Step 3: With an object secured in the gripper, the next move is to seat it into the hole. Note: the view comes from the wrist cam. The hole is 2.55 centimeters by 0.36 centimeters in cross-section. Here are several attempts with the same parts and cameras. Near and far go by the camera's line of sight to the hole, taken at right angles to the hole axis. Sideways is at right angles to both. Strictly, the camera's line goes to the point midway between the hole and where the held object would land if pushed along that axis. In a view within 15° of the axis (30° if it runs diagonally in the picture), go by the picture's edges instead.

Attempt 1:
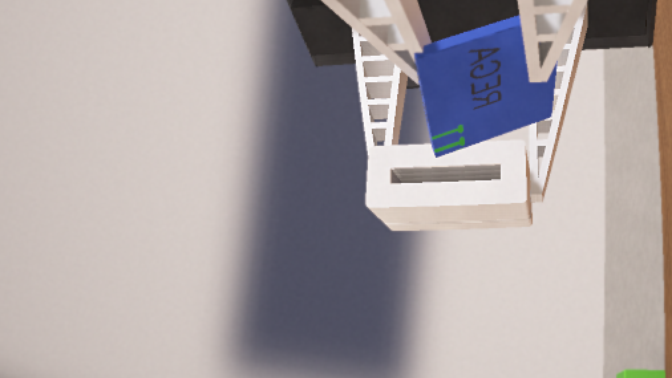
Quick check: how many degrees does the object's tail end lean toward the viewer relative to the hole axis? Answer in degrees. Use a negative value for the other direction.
-5
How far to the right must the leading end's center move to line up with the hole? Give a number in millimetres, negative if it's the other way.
-12.5
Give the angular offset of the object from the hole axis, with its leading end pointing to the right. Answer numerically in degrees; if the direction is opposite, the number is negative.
-8
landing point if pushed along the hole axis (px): [504, 172]

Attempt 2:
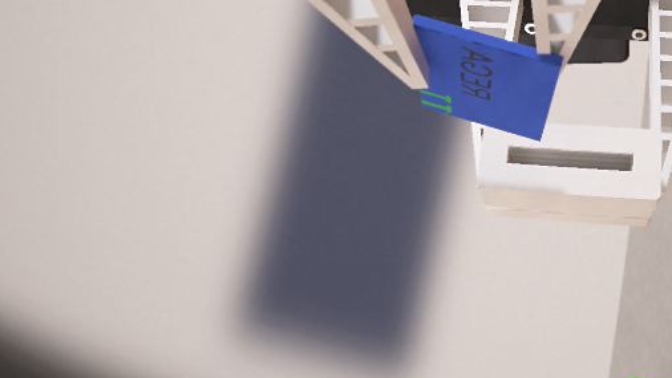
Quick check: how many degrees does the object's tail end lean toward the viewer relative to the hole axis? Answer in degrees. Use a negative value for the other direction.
2
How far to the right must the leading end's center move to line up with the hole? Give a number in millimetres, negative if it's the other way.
15.9
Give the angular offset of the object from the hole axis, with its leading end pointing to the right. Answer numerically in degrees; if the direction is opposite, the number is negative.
-8
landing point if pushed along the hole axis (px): [487, 136]
